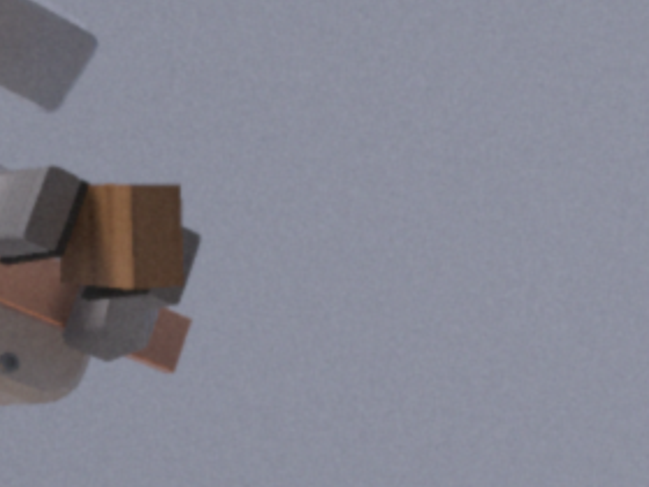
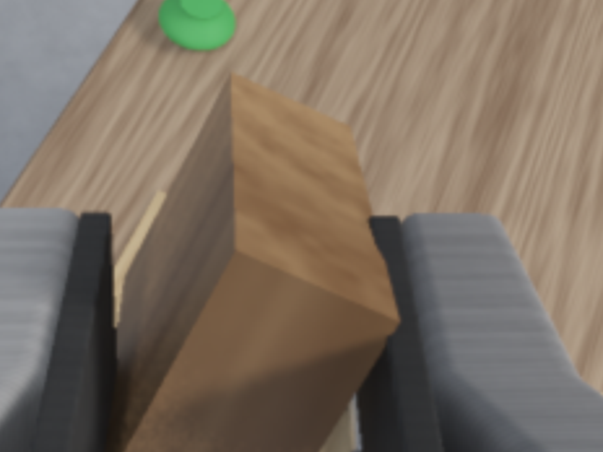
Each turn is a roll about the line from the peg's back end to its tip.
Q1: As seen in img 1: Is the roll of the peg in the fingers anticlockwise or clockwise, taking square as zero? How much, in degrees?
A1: Anticlockwise, 26°
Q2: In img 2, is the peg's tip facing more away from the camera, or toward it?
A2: Away
